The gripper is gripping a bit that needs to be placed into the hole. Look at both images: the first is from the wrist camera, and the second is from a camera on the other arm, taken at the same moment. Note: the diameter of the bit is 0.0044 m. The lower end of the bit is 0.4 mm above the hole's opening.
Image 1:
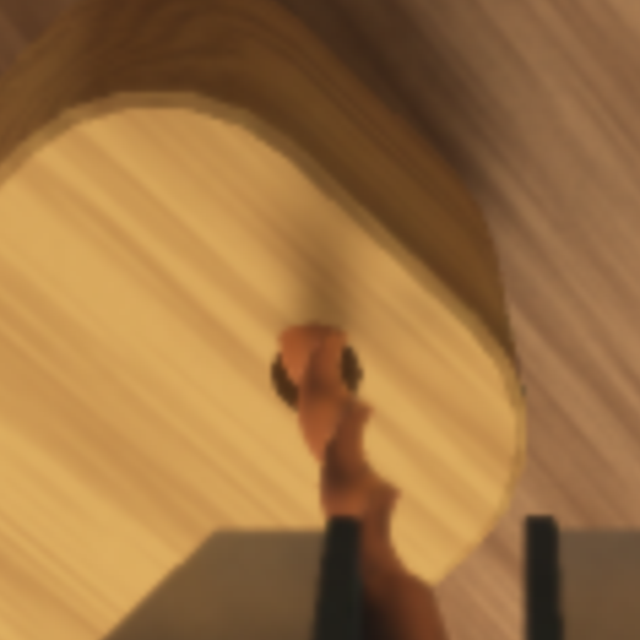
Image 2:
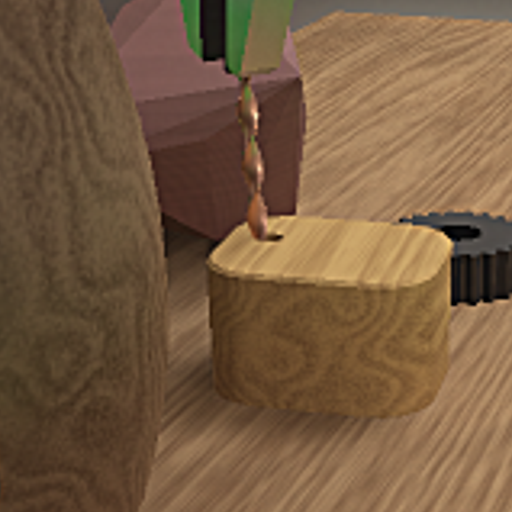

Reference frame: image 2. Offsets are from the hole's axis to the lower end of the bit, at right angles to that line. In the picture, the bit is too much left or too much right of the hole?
Too much left
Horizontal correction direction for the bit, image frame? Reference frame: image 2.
right
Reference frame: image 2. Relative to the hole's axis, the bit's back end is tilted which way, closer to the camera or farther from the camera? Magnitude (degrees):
5° farther
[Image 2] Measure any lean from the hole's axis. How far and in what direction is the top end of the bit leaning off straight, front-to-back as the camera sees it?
5° away from the camera
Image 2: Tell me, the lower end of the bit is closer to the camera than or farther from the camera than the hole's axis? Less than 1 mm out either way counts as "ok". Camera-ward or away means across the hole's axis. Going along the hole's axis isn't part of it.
Closer
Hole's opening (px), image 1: [316, 374]
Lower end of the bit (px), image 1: [313, 338]
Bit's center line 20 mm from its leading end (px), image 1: [353, 476]
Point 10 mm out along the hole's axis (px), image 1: [317, 441]
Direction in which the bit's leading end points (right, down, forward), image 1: [-0.16, -0.47, 0.87]
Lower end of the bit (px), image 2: [259, 238]
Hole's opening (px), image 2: [269, 237]
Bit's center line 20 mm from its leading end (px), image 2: [250, 143]
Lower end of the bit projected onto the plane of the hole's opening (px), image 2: [259, 240]
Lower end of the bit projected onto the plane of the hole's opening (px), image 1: [313, 336]
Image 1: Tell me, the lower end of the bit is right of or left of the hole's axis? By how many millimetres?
0.2 mm left
